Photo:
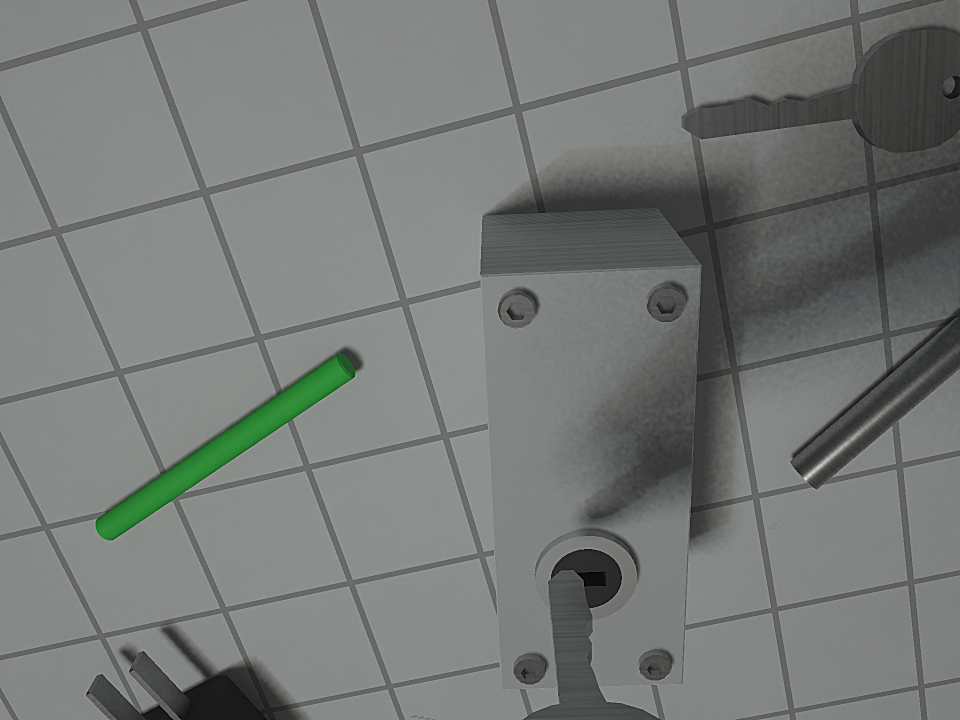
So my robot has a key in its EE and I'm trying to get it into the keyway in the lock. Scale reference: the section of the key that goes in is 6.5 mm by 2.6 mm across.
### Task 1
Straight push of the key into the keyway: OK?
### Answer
No. Tilt the key's rear end 3 degrees away from the viewer, pivoting on its tip. Shift the key 3.1 mm to the right and 9.3 mm away from the viewer. Then guide it straight in.
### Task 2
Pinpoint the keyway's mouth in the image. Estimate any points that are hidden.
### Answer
x=586, y=579
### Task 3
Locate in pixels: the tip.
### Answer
x=567, y=577
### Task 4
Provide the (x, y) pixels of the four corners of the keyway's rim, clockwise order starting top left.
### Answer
x=566, y=572, x=605, y=571, x=605, y=585, x=566, y=586
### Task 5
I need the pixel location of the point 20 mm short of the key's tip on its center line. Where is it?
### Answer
x=578, y=656
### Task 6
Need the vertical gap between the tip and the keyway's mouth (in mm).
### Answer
11.7
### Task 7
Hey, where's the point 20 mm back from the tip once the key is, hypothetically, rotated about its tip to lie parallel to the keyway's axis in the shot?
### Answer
x=578, y=663
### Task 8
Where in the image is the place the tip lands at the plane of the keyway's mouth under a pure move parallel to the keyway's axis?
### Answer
x=562, y=536
